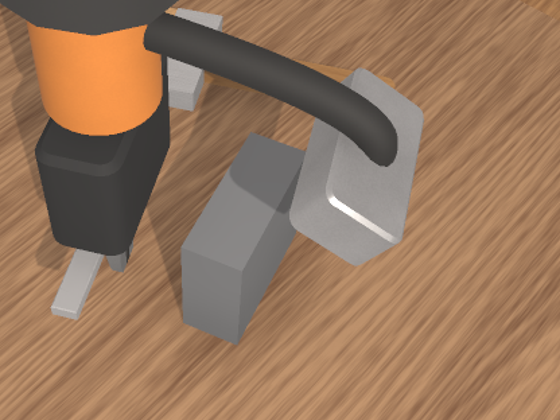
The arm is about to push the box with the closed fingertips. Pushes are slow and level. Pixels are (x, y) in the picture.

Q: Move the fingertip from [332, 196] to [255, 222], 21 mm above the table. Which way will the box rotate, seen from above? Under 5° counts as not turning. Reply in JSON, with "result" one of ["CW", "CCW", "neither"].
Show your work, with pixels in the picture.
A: In the picture, it goes mostly left.
The center of mass is at [243, 239]. Projected to the push's height, it's at [243, 251].
The push's line passes above the center of mass.
Pushing left, above the center of mass, turns it counterclockwise.
Answer: {"result": "CCW"}
